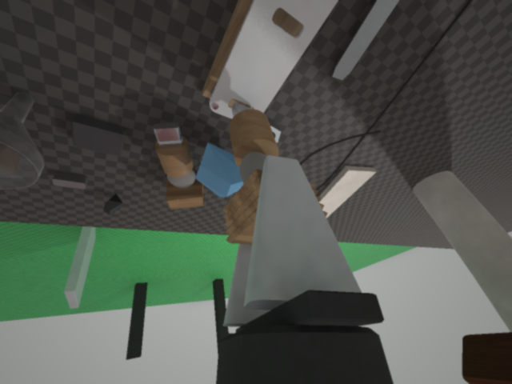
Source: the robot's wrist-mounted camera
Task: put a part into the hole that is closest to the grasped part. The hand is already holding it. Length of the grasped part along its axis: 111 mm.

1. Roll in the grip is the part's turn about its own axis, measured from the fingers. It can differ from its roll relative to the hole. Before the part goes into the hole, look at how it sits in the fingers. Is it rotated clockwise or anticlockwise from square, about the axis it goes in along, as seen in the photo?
It's rotated clockwise from square.
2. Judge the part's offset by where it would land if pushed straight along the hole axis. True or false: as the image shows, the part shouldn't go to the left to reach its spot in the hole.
False
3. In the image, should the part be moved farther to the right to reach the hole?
No
